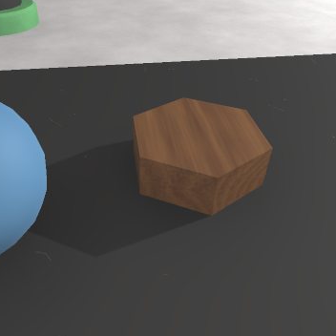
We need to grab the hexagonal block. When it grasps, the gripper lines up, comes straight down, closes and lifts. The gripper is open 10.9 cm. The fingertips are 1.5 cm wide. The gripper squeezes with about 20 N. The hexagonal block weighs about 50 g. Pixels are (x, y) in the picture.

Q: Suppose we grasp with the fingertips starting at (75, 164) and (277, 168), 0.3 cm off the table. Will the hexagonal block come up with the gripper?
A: Yes.
